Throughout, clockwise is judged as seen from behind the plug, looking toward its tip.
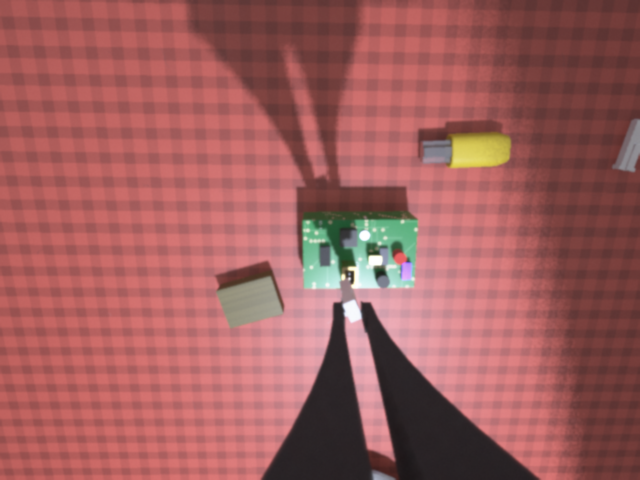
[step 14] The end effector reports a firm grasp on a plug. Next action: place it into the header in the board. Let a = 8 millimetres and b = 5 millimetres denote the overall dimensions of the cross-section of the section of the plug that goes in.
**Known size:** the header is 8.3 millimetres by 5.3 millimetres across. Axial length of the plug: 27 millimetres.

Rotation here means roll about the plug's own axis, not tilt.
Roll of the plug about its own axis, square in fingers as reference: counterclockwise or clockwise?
Counterclockwise
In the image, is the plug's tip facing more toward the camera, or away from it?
Away
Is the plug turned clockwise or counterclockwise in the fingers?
Counterclockwise
